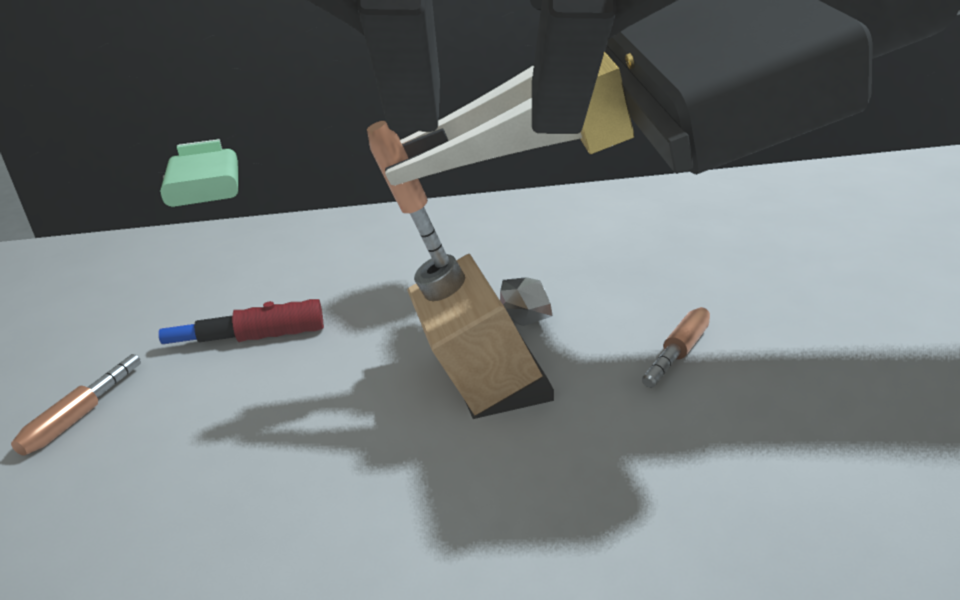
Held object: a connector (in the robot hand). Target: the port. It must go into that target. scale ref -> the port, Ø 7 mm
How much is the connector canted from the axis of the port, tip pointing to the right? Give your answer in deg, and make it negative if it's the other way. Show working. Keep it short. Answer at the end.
Tip at (443, 264)
50 mm back along its center line: (393, 161)
If it were straight, that would be at (384, 164)
The difference has a component of 9.5 px to the right
At about 2.63 px/mm, that's 9.5 / 2.63 = 3.6 mm
Its tail end leans asin(3.6 / 50) = 4° that way, so its tip points to the left
So: -4
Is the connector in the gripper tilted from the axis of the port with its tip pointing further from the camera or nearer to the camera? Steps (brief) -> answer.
Tip at (443, 264)
50 mm back along its center line: (393, 161)
If it were straight, that would be at (384, 164)
The difference has a component of 1.5 px nearer to the camera
At about 0.89 px/mm, that's 1.5 / 0.89 = 1.7 mm
Its tail end leans asin(1.7 / 50) = 2° that way, so its tip points further from the camera
So: Further
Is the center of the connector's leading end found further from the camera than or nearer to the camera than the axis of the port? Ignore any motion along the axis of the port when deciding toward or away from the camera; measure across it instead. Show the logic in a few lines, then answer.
Tip at (443, 264), port at (434, 268)
Gap along the axis ≈ 0.3 mm
Pushed straight in, it lands at (443, 265)
Its miss has a component of 1.7 px nearer to the camera
Scale that way ≈ 1.14 px/mm
Offset = 1.7 / 1.14 = 1.5 mm
So: Nearer
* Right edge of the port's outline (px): (441, 264)
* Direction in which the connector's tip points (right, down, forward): [0.34, 0.75, 0.56]
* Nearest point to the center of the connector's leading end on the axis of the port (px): (433, 267)
